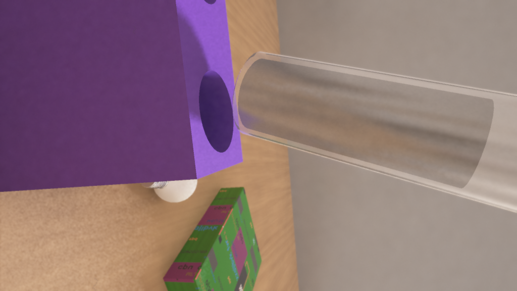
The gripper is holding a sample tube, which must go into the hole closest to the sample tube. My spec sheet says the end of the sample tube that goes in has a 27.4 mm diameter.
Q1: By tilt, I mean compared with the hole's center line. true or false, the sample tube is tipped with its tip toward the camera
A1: false
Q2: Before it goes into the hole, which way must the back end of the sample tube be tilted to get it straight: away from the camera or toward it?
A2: The back end must be tilted 12° away from the camera.
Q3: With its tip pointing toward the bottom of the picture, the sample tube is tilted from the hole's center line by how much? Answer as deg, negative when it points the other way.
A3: -19
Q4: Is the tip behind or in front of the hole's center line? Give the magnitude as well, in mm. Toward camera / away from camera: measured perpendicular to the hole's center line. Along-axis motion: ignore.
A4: 1.1 mm behind
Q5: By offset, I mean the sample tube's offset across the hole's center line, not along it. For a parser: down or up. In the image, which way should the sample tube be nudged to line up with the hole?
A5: down
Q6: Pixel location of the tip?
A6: (252, 93)
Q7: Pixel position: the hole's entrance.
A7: (218, 111)
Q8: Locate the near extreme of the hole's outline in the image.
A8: (200, 115)
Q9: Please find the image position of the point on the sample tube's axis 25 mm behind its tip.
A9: (324, 110)
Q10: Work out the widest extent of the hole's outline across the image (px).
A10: 83
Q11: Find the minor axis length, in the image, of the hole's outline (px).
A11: 33
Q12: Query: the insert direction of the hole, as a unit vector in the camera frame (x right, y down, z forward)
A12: [-0.96, 0.09, 0.28]
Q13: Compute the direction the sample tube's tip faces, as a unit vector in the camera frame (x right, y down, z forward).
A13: [-0.88, -0.27, 0.39]
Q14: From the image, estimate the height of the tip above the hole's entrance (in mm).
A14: 12.6
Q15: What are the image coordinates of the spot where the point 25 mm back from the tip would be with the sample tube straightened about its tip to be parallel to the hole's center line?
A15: (328, 82)
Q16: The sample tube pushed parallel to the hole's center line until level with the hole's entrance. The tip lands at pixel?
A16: (217, 98)
